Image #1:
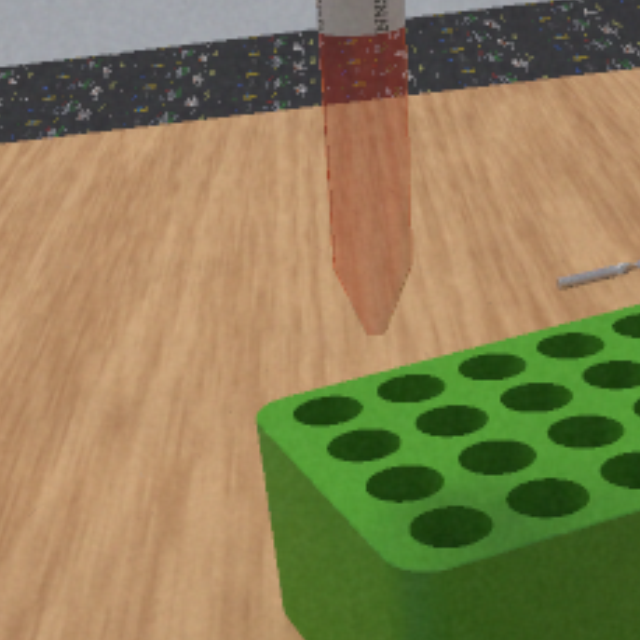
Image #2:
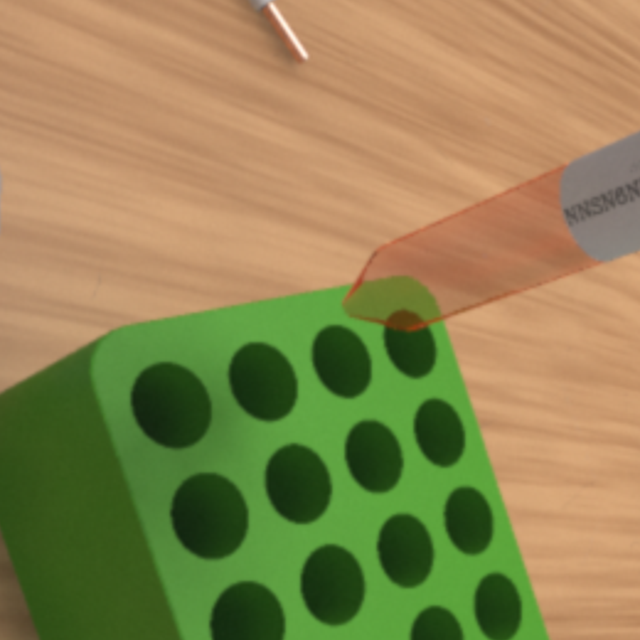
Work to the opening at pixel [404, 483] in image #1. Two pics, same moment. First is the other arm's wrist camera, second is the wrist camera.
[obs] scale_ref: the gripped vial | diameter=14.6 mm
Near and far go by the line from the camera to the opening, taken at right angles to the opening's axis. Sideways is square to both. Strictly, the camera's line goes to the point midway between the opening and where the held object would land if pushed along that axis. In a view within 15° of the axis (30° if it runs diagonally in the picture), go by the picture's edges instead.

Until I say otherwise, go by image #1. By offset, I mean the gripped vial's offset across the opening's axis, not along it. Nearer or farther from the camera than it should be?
nearer

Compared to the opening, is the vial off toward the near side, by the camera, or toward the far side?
Toward the near side, 7 mm.

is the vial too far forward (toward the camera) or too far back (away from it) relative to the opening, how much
too far forward, 7 mm

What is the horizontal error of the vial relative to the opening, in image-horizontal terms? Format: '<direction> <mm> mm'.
left 3 mm

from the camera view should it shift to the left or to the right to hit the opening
to the right

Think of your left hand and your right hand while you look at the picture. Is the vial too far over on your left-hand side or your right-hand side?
It's too far over on the left-hand side.

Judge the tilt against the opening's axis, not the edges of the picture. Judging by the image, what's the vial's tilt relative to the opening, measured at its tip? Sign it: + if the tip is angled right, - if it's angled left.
-2°

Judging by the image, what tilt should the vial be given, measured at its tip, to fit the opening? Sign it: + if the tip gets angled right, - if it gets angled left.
2°

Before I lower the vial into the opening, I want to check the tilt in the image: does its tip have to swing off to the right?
Yes
